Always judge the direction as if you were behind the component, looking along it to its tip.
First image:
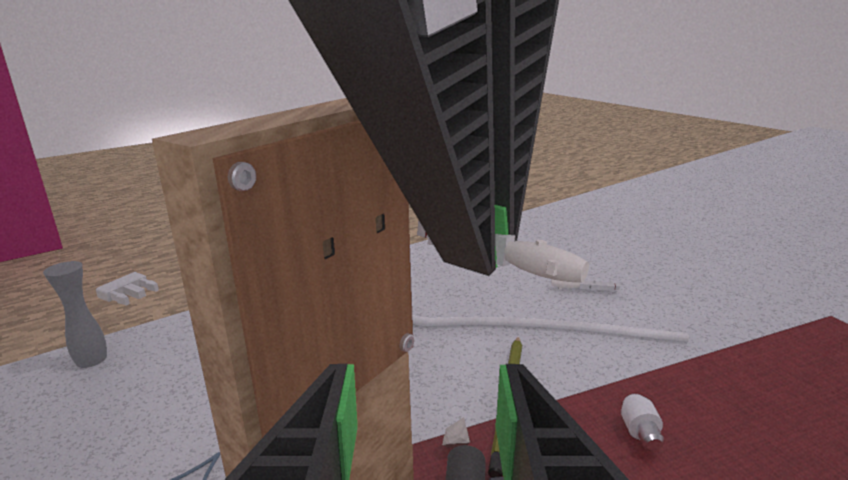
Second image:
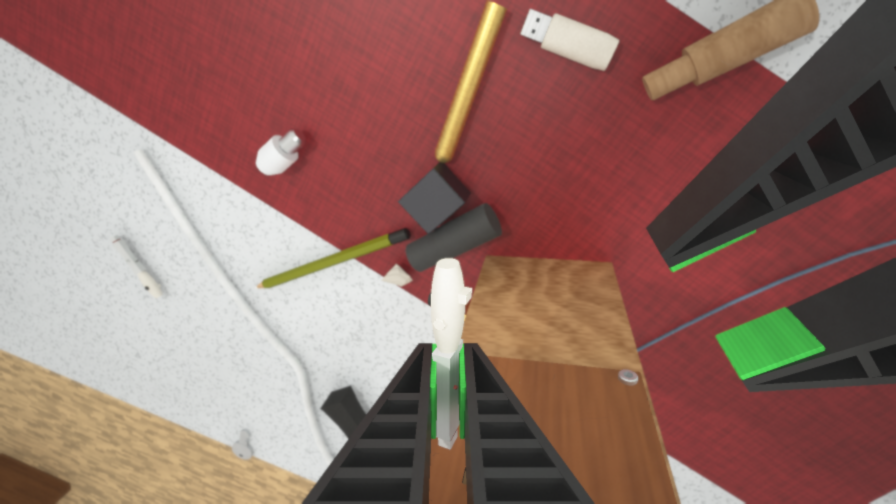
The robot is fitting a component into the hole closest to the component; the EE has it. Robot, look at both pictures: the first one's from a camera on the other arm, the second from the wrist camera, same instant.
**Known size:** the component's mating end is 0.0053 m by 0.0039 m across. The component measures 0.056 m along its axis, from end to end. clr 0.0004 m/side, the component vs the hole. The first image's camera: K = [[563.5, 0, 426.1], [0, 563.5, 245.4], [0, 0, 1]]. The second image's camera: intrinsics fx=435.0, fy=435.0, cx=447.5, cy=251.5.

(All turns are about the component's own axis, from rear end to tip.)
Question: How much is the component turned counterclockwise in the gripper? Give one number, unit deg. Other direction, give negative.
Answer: -24
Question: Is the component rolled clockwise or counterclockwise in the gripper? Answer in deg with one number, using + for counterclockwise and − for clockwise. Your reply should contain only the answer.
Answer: -24
